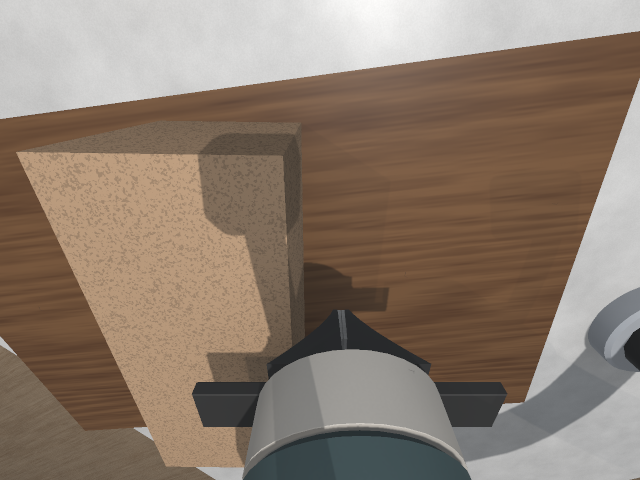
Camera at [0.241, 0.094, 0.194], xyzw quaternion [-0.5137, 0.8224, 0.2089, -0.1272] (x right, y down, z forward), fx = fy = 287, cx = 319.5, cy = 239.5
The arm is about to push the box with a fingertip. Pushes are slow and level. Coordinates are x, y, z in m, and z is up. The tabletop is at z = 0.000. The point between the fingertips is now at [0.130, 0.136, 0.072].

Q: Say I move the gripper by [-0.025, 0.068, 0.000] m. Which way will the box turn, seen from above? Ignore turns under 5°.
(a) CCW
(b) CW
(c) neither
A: b

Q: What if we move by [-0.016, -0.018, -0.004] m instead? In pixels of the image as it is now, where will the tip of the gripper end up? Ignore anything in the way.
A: [378, 323]

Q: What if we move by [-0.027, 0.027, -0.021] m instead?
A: [318, 338]

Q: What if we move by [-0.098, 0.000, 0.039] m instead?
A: [411, 478]

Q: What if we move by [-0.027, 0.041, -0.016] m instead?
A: [301, 349]

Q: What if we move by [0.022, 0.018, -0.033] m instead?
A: [299, 269]

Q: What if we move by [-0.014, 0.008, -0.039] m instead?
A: [335, 297]

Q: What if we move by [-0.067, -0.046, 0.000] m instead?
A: [450, 368]

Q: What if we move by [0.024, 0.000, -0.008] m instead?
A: [322, 281]
